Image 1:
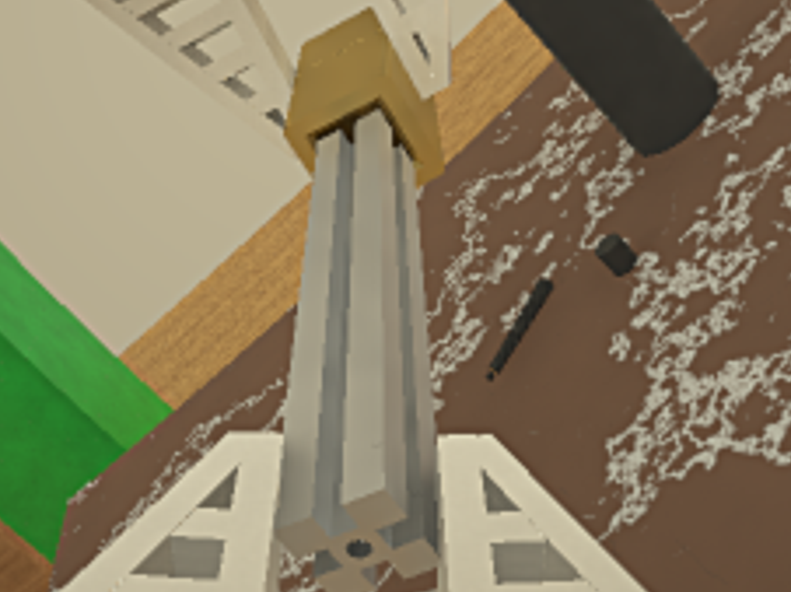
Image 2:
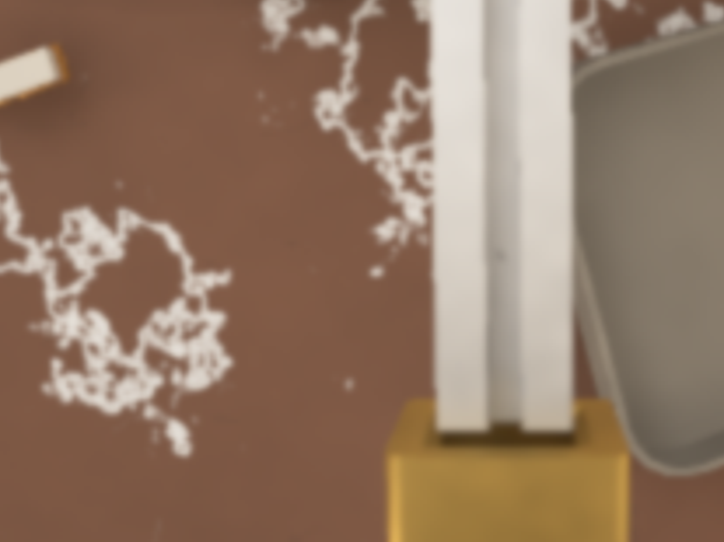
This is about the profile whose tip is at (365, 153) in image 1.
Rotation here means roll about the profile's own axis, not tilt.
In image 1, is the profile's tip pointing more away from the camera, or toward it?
Away
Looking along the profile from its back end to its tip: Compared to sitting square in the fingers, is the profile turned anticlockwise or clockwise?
Anticlockwise
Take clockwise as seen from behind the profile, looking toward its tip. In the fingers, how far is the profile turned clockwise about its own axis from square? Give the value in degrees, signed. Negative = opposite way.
-30
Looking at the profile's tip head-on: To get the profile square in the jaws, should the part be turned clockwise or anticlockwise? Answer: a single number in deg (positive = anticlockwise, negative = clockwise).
30
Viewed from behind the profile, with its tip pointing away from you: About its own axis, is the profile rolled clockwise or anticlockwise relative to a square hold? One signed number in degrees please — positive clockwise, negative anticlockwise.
-30
